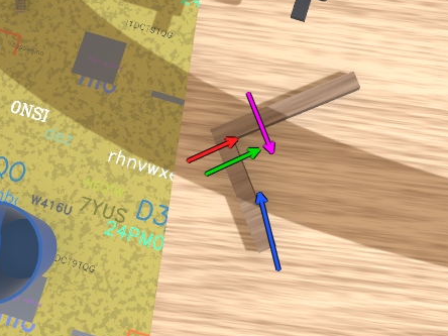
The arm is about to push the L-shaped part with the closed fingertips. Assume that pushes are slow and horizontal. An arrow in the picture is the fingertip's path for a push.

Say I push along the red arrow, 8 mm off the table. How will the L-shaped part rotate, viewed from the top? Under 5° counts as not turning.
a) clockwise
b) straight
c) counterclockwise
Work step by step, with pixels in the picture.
The push goes from (188, 160) to (235, 139).
In the picture, it goes mostly right.
The center of mass is at (269, 145).
The push's line passes above the center of mass.
Pushing right, above the center of mass, turns it clockwise.
Answer: a
